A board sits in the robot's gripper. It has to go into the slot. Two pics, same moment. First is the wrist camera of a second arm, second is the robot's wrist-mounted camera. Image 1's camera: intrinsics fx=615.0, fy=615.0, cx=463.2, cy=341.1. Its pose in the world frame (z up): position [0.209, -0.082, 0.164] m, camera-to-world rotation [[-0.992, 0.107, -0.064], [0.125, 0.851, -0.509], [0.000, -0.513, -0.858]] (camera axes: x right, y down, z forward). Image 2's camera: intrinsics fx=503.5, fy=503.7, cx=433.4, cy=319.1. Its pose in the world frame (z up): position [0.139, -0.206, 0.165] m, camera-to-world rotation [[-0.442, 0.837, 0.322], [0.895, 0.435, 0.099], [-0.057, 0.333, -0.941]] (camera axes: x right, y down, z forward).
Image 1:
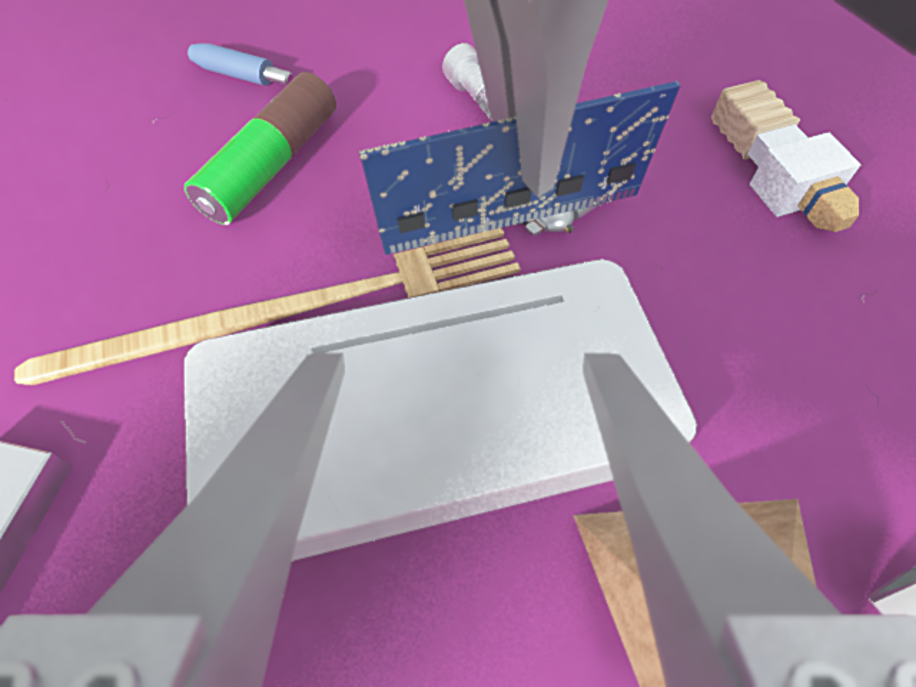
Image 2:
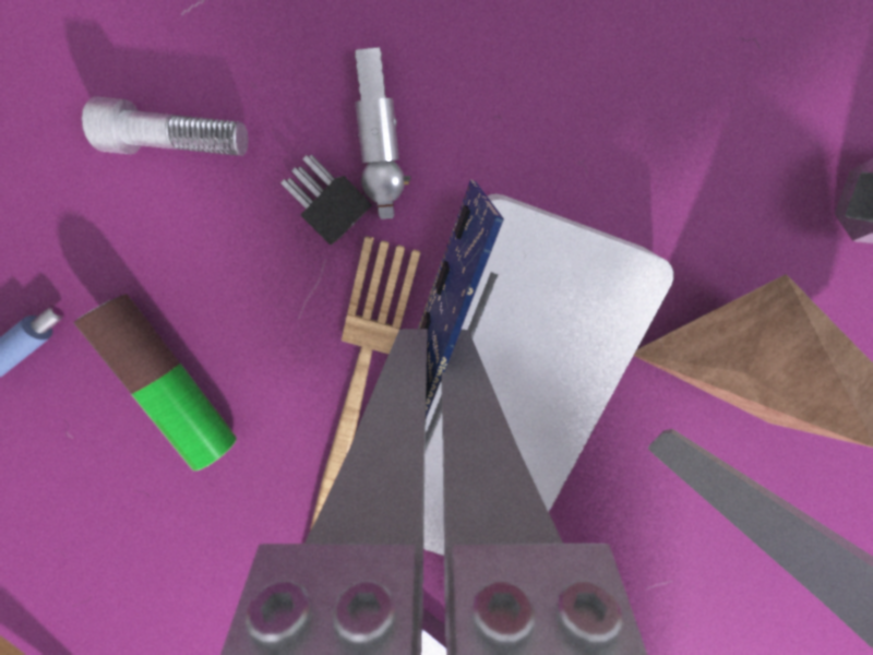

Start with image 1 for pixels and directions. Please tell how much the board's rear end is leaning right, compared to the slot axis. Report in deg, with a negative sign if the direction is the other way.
-1
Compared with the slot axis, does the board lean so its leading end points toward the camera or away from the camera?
Away
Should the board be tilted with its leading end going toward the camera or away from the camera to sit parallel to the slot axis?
Toward
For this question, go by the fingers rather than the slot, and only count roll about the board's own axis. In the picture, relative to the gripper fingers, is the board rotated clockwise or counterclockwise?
It's rotated clockwise.
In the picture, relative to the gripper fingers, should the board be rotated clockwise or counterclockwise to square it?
It should be rotated counterclockwise.
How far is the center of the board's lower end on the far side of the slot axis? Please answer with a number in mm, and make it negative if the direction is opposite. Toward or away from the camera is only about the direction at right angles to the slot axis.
22.2
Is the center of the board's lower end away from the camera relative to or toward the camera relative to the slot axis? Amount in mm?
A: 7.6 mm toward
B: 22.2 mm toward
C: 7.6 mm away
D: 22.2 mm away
D
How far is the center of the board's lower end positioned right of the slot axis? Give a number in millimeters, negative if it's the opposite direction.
19.4
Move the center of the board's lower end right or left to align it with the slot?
Left
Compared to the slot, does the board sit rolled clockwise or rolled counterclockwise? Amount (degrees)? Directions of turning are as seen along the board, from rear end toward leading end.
Counterclockwise, 1°
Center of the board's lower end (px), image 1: x=512, y=222
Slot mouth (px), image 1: x=440, y=323
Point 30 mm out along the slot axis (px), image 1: x=436, y=257
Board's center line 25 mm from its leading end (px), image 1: x=518, y=163
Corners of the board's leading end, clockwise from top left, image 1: x=389, y=249, x=629, y=192, x=631, y=196, x=390, y=254
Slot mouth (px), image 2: x=452, y=376
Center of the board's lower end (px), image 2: x=427, y=309
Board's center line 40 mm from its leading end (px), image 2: x=434, y=389
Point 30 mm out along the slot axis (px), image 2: x=450, y=425
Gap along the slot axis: 18.2 mm
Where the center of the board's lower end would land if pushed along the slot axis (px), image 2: x=431, y=291
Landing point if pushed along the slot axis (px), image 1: x=508, y=263
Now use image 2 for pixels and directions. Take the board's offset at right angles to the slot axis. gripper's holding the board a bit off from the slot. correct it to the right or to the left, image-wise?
to the right
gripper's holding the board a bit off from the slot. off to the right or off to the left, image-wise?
to the left
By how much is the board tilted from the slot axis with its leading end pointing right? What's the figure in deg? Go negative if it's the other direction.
-6
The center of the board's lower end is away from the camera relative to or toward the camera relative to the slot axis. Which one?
Toward
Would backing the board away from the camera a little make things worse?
No
